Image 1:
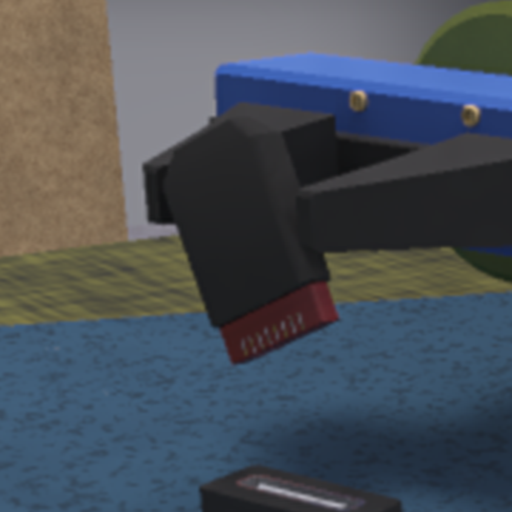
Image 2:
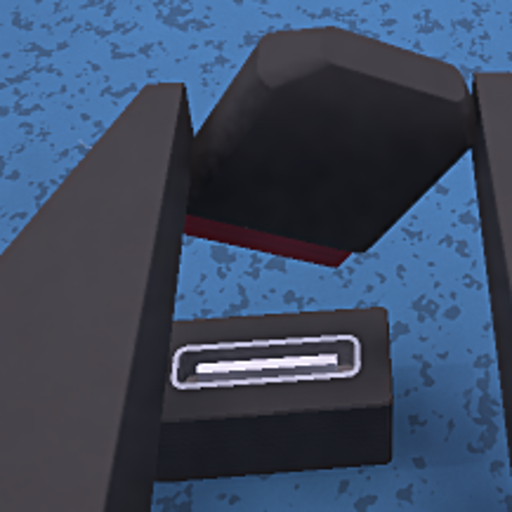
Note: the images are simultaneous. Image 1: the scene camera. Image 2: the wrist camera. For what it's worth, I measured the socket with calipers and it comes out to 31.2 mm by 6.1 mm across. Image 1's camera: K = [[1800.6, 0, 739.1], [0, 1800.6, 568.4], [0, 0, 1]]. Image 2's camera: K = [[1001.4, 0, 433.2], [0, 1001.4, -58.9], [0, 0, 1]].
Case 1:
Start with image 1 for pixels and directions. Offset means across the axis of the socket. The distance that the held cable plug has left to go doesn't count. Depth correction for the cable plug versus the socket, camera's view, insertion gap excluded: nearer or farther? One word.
farther
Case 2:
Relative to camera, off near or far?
Near
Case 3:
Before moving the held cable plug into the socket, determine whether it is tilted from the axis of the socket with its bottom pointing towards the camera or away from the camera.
towards
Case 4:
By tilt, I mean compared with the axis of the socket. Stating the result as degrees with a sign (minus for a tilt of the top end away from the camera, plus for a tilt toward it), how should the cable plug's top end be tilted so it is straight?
+24°
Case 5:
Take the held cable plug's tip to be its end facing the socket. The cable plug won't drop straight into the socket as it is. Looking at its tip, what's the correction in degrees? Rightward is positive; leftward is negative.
-16°
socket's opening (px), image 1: (300, 492)
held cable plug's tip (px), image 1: (285, 343)
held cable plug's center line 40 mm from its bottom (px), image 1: (223, 167)
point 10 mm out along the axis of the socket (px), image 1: (297, 450)
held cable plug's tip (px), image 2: (252, 234)
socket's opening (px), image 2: (267, 361)
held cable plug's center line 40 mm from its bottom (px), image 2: (369, 94)
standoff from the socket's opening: 0.035 m
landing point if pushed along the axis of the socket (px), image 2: (267, 352)
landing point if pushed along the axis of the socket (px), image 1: (294, 494)
